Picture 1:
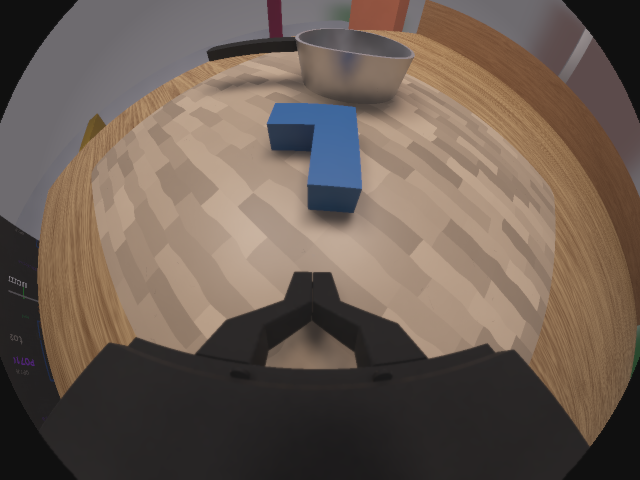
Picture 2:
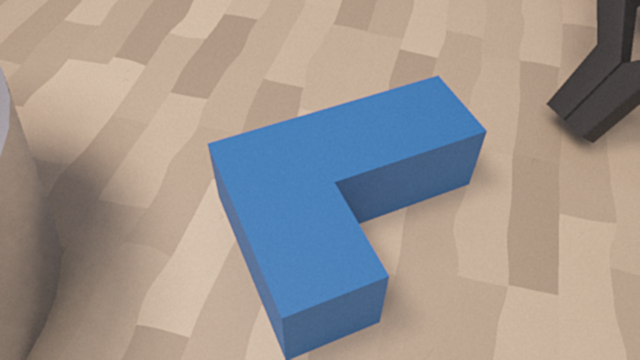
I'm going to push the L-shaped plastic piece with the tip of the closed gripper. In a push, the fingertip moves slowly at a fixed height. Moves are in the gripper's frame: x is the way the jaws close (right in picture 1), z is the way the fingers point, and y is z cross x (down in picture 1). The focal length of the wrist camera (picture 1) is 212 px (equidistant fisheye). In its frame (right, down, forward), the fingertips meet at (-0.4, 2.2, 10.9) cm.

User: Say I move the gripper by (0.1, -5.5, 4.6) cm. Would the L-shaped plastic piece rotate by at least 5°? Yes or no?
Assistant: No

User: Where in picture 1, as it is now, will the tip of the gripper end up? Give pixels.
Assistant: (317, 173)

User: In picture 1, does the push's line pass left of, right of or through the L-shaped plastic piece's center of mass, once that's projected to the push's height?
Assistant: Through it

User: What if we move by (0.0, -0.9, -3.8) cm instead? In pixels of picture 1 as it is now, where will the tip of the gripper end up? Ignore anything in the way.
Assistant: (312, 311)

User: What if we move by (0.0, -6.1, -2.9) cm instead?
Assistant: (315, 151)

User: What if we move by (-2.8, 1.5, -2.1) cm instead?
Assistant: (254, 327)

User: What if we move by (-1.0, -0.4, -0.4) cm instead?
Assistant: (293, 278)
